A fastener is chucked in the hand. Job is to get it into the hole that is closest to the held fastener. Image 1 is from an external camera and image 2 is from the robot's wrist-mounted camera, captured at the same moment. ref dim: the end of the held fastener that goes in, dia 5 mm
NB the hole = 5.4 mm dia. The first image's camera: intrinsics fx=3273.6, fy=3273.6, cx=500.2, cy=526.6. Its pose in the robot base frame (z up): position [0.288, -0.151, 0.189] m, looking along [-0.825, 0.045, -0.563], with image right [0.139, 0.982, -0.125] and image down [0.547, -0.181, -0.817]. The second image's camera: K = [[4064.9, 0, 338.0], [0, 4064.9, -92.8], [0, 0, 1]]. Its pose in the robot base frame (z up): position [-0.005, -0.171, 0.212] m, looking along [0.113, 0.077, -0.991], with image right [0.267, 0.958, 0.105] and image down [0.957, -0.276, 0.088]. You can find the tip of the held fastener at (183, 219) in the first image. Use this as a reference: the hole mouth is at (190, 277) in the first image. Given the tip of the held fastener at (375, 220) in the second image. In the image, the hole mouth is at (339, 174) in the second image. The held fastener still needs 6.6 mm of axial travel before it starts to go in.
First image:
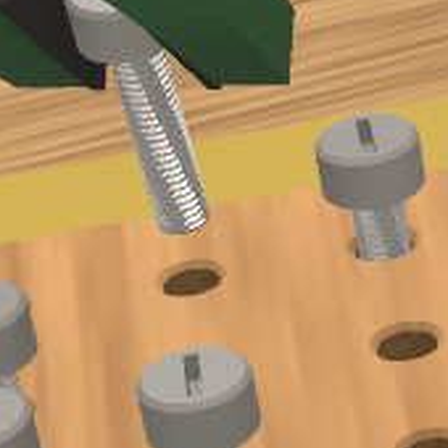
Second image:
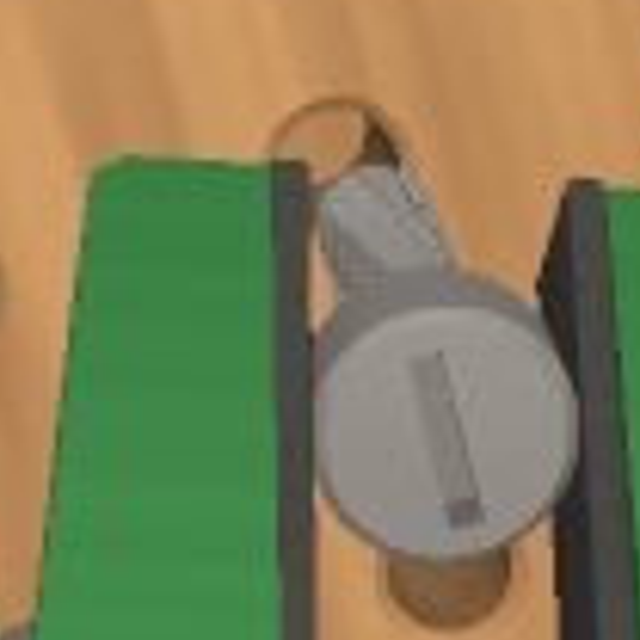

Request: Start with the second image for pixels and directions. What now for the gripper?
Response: Swing the fastener's rear end 8° up in the image, pivoting on its leading end. Shift the fastener 0.8 mm left and 0.9 mm up in the image. Then guide it straight in.
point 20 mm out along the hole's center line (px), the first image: (149, 82)
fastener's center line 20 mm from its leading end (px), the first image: (131, 35)
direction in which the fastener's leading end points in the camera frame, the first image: [0.16, 0.73, 0.67]
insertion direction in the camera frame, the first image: [0.13, 0.82, 0.56]
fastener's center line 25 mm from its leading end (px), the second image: (444, 438)
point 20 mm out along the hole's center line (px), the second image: (395, 256)
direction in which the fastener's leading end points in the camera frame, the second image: [-0.09, -0.23, 0.97]
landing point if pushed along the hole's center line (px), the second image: (357, 194)
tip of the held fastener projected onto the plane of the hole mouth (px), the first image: (196, 282)
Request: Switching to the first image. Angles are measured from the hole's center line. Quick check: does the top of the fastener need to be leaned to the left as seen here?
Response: No.
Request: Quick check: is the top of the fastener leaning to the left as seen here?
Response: Yes.
